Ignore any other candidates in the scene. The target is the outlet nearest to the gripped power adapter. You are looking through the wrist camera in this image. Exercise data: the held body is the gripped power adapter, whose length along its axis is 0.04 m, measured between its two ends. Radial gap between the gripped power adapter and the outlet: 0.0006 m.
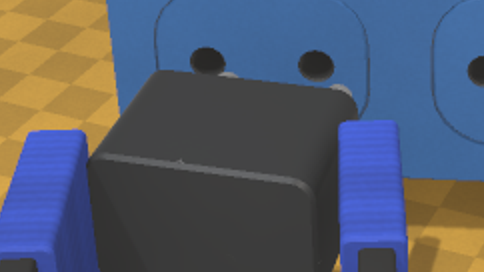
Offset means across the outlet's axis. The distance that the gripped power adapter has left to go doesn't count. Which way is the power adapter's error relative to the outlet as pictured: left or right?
Right
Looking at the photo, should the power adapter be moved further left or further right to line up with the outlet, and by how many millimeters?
Further left, 4.9 mm
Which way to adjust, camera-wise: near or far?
Far.
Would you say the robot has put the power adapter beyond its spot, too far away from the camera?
No
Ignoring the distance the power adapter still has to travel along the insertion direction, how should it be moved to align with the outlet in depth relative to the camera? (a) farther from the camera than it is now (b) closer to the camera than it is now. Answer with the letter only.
a
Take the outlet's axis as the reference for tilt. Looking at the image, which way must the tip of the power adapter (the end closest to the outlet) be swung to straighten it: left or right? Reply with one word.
left
